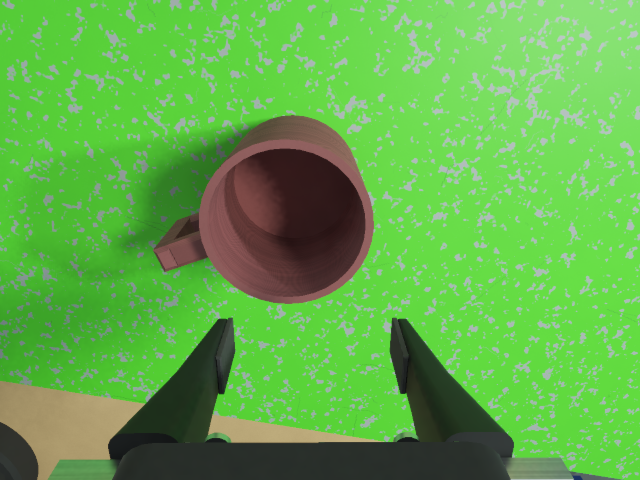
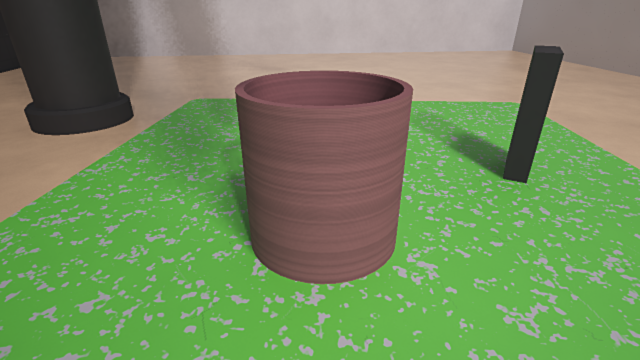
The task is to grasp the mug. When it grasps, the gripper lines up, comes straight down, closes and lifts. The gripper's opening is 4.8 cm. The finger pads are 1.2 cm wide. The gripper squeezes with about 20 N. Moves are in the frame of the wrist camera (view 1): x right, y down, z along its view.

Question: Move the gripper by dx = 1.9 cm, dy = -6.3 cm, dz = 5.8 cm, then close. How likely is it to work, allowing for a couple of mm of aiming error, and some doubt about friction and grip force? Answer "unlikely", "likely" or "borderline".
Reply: borderline

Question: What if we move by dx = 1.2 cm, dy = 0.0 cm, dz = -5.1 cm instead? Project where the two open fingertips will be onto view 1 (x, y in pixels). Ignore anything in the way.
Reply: (248, 386) and (488, 385)

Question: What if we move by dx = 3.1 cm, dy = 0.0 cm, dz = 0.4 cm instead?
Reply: (334, 331) and (485, 331)
